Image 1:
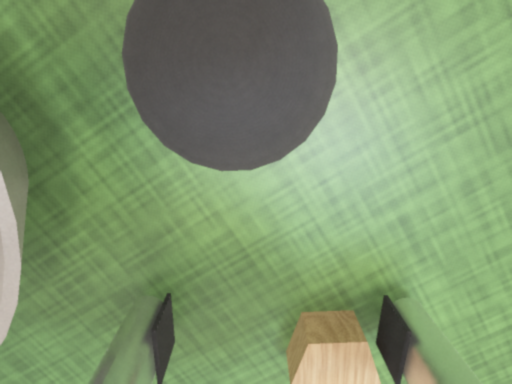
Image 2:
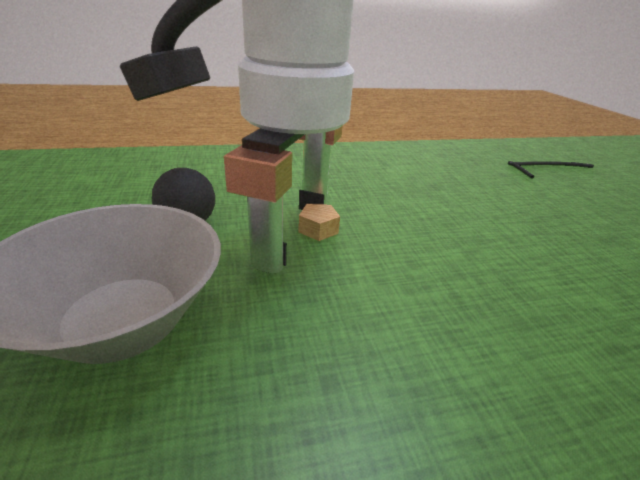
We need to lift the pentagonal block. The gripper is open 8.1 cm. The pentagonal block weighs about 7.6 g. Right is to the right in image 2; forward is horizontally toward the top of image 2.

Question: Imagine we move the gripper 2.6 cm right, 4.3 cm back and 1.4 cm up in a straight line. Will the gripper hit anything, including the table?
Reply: Yes
